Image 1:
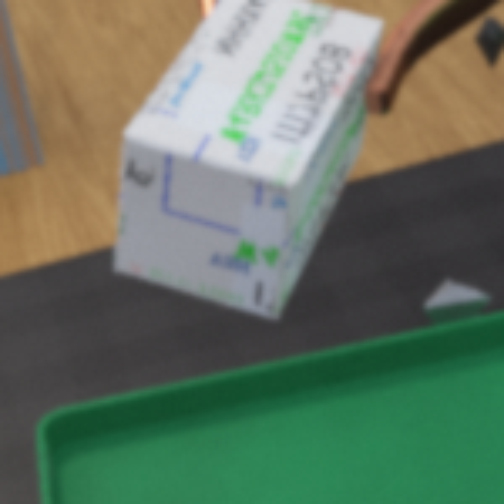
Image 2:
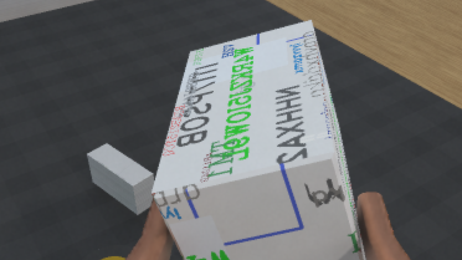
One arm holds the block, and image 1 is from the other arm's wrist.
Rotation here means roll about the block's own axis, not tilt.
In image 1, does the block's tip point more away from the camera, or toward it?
Toward

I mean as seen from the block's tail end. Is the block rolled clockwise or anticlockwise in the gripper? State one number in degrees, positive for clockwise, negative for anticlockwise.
-16

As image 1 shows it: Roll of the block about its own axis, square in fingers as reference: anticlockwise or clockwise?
Clockwise

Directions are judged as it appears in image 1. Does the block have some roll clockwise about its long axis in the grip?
Yes
